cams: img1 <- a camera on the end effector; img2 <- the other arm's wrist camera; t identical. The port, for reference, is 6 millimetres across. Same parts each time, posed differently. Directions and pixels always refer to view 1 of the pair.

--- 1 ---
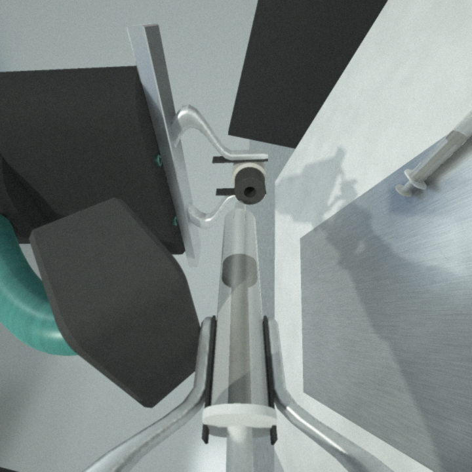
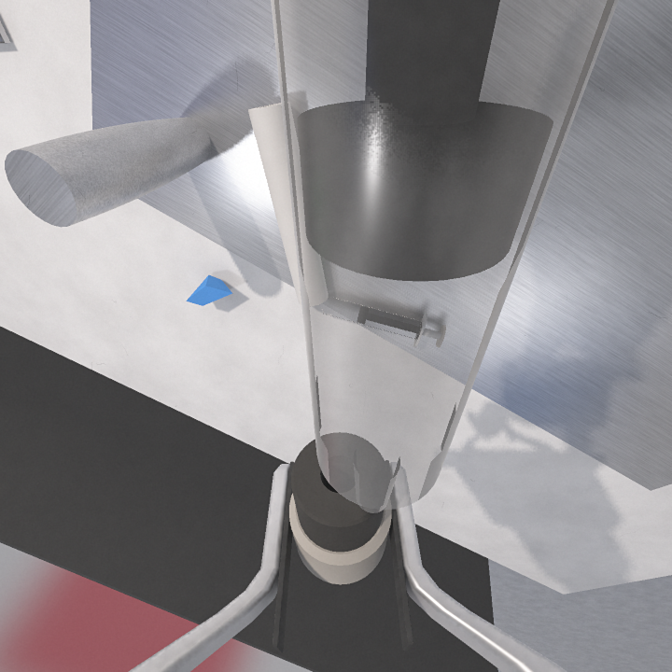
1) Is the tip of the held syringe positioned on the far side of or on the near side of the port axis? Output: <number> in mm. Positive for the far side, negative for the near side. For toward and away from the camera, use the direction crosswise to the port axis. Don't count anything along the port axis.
4
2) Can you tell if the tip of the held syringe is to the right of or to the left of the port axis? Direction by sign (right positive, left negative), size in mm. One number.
-5
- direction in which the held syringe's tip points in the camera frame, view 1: [0.01, -0.68, 0.73]

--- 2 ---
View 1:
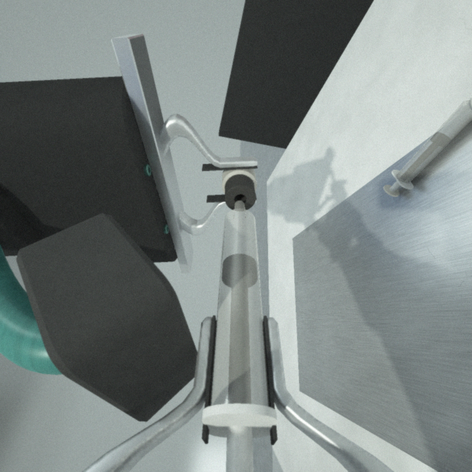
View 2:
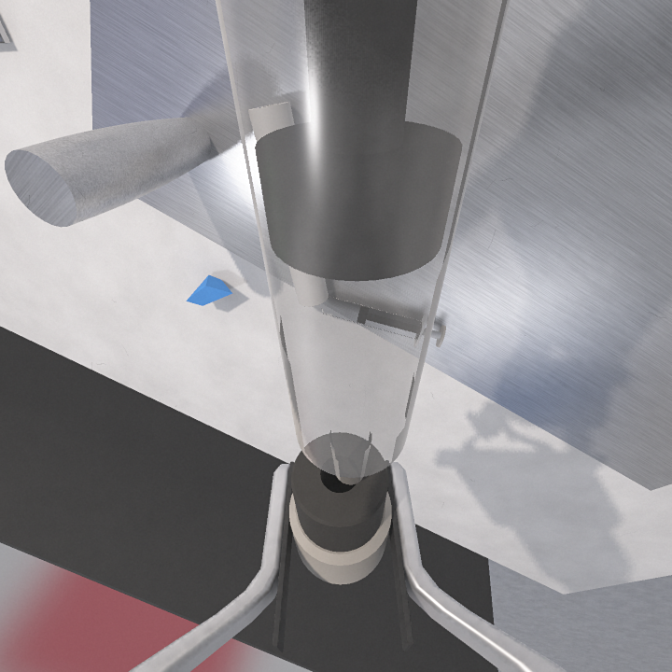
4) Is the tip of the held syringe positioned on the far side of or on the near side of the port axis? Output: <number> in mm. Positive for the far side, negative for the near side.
2
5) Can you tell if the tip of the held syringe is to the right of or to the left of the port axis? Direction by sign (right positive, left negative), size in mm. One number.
0
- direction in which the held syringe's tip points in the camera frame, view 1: [0.01, -0.68, 0.73]

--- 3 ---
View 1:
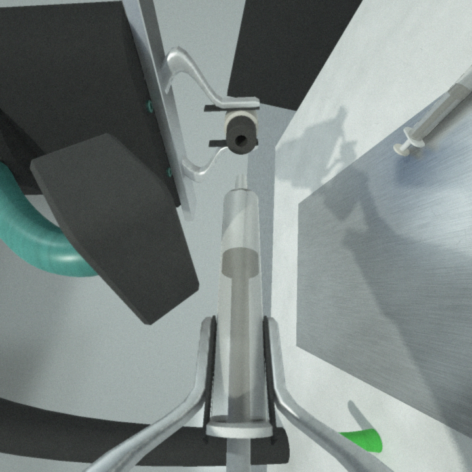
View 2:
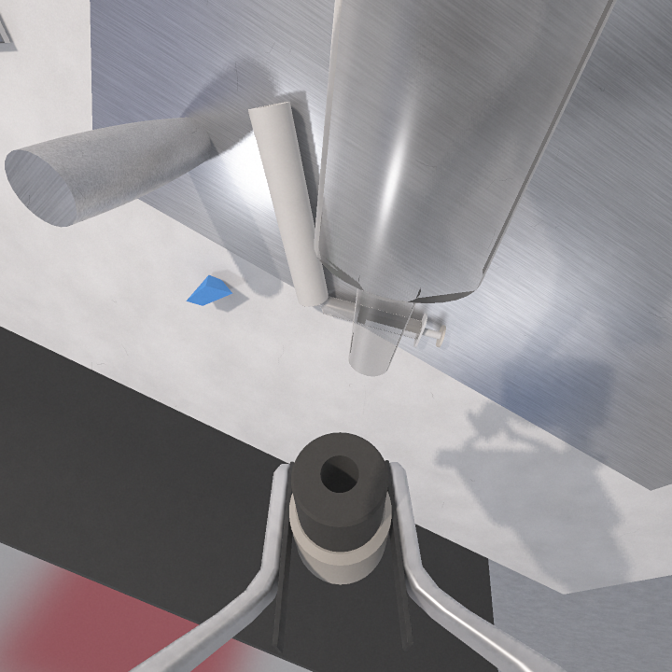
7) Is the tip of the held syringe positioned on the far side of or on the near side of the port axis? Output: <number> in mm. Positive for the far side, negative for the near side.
3
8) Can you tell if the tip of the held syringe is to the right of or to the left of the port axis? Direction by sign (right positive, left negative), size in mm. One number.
0
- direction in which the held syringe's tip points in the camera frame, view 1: [0.02, -0.84, 0.53]

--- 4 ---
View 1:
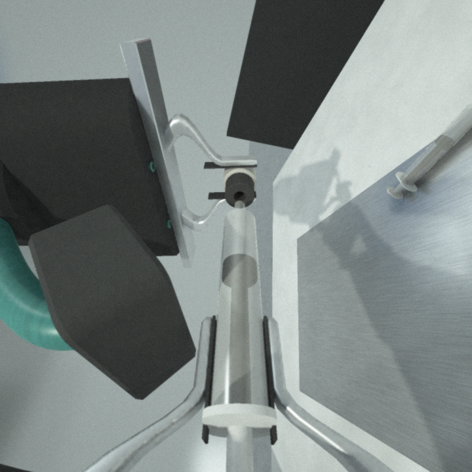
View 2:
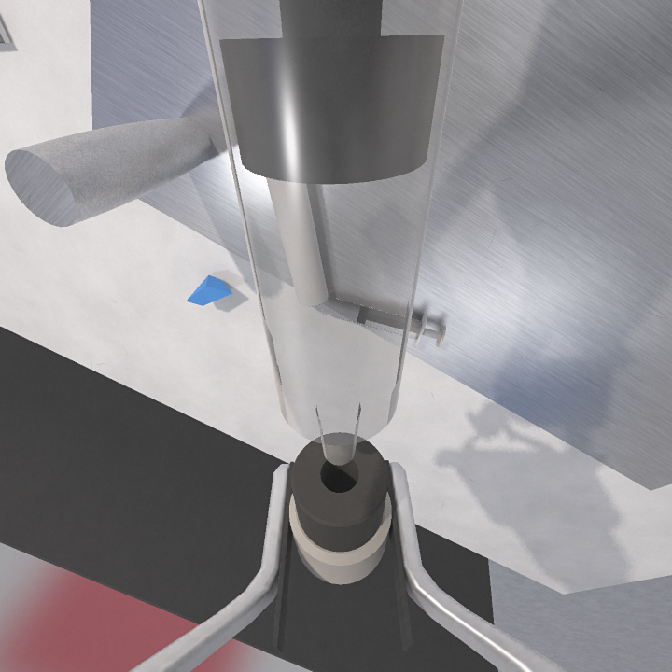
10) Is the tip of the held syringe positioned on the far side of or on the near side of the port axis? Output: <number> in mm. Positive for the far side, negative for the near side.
0
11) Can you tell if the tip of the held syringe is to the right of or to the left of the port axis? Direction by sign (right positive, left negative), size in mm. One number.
0
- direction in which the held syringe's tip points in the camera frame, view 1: [0.01, -0.68, 0.73]
